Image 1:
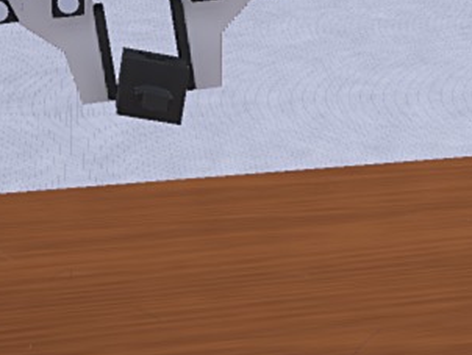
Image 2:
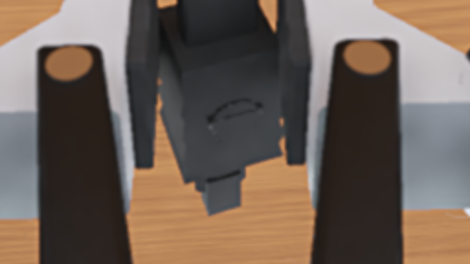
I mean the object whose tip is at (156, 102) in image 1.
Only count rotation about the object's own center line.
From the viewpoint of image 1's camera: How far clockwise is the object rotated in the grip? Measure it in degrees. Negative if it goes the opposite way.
18
